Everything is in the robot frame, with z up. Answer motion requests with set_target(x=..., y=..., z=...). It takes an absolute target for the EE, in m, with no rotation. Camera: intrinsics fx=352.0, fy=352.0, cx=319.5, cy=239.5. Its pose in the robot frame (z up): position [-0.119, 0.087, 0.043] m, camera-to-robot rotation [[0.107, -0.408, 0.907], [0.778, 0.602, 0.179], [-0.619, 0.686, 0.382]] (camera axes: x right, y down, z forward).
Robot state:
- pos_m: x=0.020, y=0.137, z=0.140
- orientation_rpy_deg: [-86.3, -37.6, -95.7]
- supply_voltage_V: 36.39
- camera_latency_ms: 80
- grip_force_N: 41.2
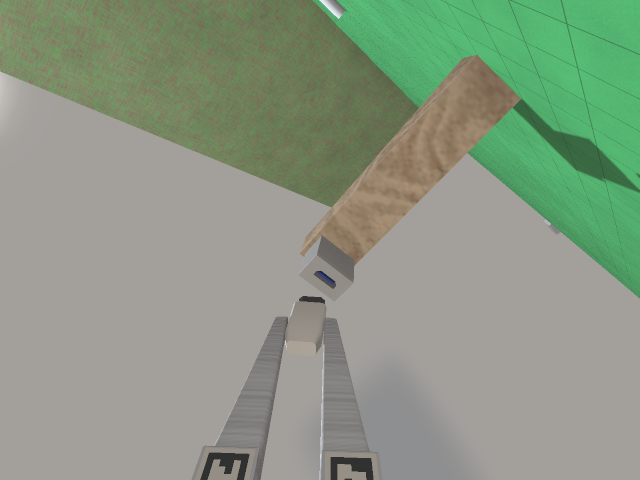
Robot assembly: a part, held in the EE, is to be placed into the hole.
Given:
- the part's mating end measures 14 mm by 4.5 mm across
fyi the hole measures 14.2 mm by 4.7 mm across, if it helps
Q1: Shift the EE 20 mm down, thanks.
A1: set_target(x=0.020, y=0.137, z=0.120)
